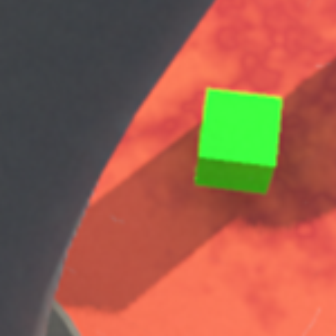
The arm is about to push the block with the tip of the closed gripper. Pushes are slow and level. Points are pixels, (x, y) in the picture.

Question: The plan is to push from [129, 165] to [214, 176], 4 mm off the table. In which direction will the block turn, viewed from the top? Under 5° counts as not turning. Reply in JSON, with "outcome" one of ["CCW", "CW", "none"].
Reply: {"outcome": "CCW"}
